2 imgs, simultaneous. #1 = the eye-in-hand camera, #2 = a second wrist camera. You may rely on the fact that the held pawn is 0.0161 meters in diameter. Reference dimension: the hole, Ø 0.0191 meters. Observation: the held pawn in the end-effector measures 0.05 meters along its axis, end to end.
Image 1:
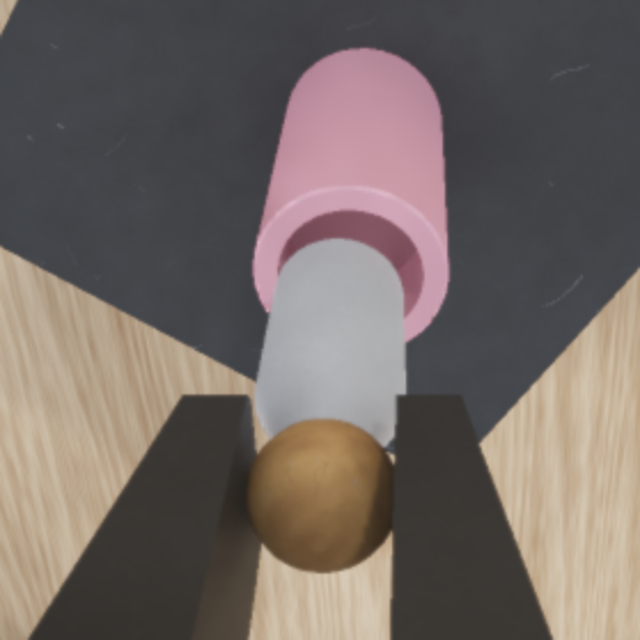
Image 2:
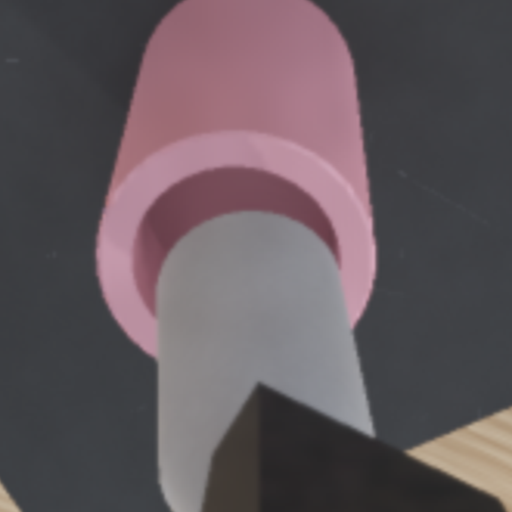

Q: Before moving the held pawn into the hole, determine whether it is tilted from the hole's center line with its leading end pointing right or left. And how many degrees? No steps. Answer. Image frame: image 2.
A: Left, 5°
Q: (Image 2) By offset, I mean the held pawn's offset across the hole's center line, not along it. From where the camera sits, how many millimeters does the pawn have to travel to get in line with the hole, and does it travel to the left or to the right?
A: 1.3 mm, to the left
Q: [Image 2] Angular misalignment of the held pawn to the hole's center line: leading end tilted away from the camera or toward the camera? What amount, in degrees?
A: Toward, 4°
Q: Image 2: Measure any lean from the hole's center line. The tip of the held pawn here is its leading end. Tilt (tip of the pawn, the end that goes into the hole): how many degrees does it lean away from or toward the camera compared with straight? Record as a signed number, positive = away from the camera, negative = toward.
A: -4°
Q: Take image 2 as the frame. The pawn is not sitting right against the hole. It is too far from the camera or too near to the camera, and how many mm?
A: Too near to the camera, by 0.7 mm.
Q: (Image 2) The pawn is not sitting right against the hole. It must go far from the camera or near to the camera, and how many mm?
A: Far from the camera, by 0.7 mm.
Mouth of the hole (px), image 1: [350, 276]
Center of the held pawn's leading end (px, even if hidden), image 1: [339, 297]
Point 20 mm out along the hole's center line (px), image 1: [343, 362]
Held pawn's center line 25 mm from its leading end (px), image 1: [331, 397]
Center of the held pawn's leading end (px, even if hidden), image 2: [249, 290]
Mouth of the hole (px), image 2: [236, 263]
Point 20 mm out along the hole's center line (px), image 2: [229, 370]
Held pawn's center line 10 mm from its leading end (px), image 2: [256, 351]
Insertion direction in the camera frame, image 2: [-0.05, -0.46, 0.89]
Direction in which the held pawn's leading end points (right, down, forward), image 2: [-0.12, -0.51, 0.85]
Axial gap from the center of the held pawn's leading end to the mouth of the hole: 6.7 mm
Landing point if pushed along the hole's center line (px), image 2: [250, 257]
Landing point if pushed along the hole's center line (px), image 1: [341, 270]
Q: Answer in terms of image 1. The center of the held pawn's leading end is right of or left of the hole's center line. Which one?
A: Left
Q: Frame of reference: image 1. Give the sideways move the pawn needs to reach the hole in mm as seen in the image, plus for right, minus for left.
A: +1.2 mm
